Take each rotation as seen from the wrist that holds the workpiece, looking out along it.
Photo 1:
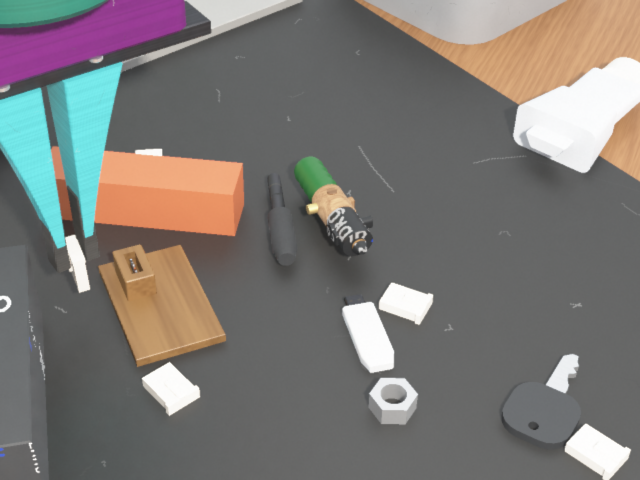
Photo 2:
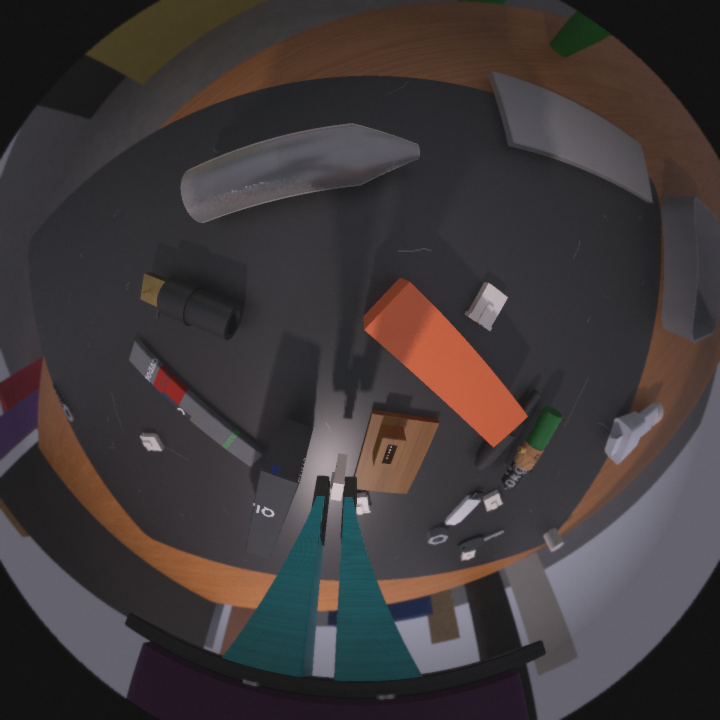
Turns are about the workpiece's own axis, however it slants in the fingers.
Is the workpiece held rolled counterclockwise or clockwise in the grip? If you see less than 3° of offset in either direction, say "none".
clockwise
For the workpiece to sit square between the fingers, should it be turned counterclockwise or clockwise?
counterclockwise
